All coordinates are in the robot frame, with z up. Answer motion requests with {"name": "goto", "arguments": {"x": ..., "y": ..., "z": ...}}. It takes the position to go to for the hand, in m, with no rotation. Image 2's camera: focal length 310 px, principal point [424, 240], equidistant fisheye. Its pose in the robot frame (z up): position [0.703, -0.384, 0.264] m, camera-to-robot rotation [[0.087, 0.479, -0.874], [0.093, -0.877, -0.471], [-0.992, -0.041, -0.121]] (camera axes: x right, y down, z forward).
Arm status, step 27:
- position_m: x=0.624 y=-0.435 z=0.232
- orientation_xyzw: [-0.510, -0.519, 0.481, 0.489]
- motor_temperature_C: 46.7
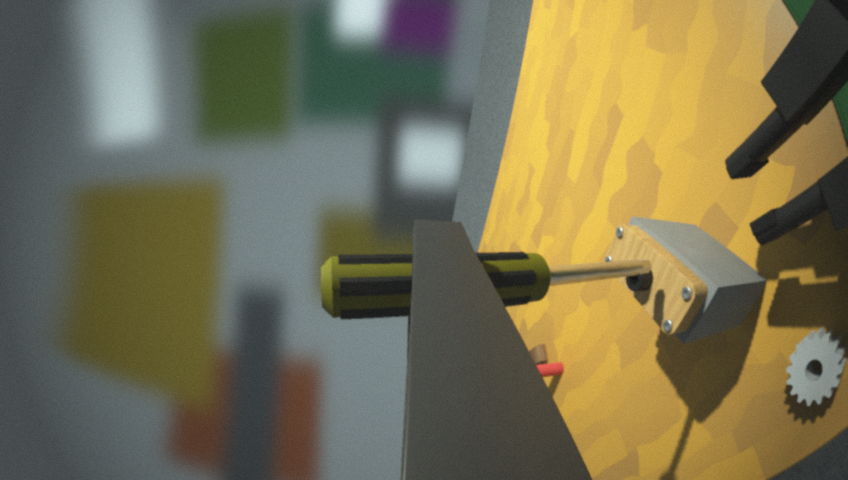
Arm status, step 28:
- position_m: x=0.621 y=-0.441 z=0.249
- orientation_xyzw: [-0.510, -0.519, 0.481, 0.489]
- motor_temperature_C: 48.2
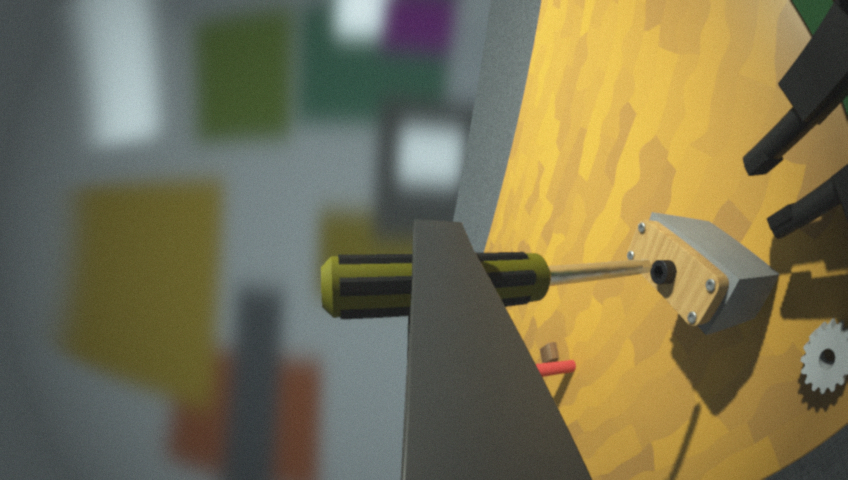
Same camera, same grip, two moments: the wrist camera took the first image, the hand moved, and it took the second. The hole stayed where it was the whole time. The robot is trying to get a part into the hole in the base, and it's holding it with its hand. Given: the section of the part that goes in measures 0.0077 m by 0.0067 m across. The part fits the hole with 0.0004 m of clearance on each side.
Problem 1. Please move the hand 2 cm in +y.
{"name": "goto", "arguments": {"x": 0.621, "y": -0.421, "z": 0.249}}
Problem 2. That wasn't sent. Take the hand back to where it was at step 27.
{"name": "goto", "arguments": {"x": 0.624, "y": -0.435, "z": 0.232}}
